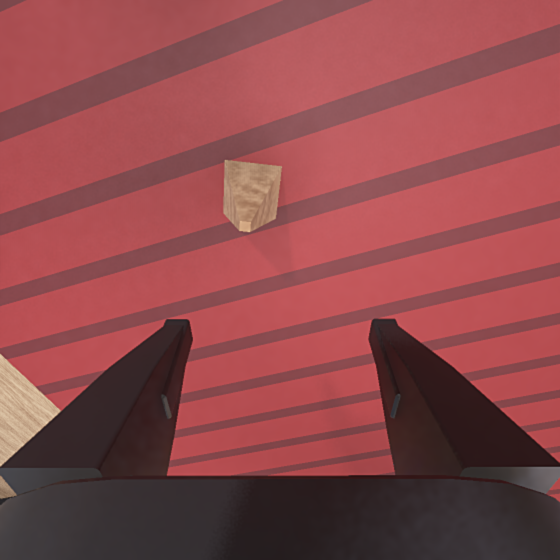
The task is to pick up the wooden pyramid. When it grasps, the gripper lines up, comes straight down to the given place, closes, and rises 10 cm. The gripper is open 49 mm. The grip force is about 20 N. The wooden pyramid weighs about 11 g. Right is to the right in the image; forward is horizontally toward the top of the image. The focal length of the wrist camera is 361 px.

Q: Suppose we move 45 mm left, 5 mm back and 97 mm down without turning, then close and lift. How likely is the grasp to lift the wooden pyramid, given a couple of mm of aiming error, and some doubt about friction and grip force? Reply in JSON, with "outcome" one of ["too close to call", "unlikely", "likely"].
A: {"outcome": "unlikely"}

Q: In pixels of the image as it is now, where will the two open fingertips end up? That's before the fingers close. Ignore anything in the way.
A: [141, 207] and [238, 207]

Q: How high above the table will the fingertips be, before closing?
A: 26 mm

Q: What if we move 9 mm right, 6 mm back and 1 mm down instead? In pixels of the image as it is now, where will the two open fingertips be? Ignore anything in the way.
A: [227, 342] and [397, 341]

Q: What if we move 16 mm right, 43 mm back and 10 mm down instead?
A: [258, 400] and [392, 399]

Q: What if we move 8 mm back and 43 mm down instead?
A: [216, 268] and [343, 268]
